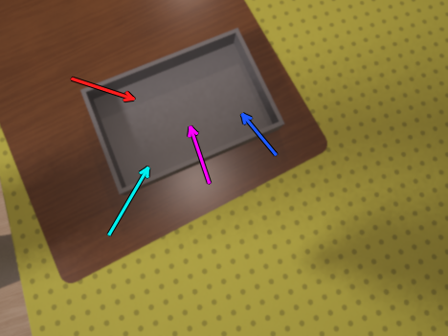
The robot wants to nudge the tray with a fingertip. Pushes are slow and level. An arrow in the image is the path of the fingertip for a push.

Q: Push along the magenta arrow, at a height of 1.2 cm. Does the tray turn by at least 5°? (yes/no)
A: no
